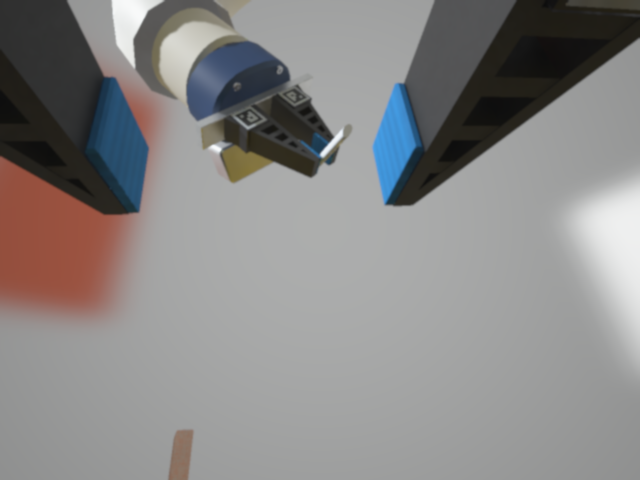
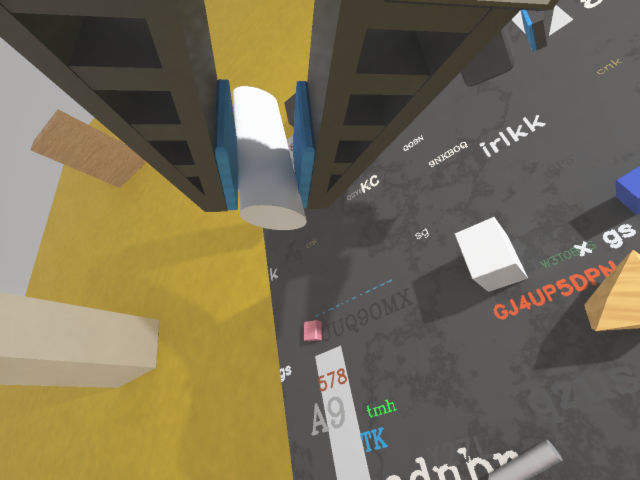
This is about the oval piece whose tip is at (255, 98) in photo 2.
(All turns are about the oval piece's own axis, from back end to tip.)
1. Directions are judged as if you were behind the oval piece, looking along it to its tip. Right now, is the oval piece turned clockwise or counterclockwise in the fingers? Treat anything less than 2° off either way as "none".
Clockwise

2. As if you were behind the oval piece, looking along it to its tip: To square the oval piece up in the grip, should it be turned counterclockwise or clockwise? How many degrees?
Counterclockwise, 18.4°

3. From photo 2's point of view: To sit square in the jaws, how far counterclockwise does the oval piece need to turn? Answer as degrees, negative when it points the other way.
18.4
